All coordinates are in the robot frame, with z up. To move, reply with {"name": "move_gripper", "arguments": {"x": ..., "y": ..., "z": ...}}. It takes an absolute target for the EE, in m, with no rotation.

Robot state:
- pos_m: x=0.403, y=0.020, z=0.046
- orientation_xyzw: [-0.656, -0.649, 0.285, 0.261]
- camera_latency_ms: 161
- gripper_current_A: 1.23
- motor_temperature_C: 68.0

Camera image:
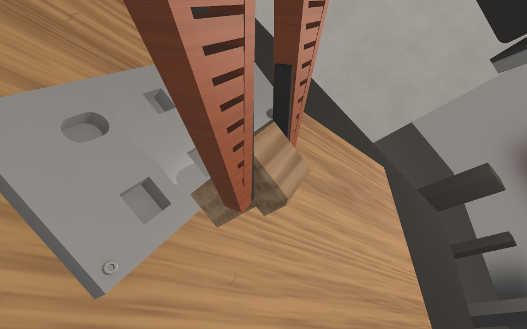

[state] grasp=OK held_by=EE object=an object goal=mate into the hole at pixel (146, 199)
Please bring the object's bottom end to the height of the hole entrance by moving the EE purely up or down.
{"name": "move_gripper", "arguments": {"x": 0.403, "y": 0.020, "z": 0.014}}
